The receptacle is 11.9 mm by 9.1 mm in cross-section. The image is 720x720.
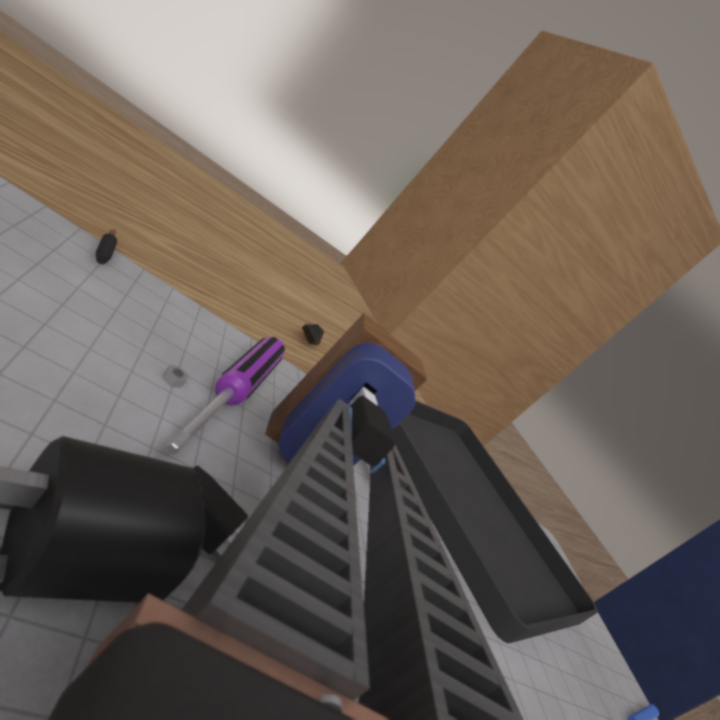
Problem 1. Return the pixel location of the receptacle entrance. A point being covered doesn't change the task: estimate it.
(363, 395)

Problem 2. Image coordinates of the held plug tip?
(360, 400)

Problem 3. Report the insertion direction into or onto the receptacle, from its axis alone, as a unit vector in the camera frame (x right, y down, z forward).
[0.00, -0.42, 0.91]

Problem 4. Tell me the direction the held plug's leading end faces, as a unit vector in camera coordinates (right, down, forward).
[-0.10, -0.31, 0.94]

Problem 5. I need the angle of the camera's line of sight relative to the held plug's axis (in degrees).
24°

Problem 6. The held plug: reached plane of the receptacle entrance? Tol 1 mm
No

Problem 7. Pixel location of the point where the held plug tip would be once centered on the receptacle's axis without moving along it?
(363, 400)

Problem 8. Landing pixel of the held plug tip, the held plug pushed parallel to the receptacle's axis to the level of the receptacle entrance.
(360, 395)

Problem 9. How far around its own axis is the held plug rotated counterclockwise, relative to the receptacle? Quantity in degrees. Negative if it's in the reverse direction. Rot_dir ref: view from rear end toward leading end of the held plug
+1

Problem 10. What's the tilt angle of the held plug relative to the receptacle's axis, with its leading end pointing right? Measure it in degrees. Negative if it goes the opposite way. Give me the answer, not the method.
-6

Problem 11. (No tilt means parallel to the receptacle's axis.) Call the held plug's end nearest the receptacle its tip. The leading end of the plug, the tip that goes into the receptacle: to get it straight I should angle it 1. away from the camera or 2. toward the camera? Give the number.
2

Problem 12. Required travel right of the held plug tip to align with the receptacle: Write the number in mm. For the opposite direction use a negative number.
+1.4

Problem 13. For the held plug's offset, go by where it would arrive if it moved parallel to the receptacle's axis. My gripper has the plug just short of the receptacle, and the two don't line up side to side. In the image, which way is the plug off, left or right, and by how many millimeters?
Left, 1.4 mm
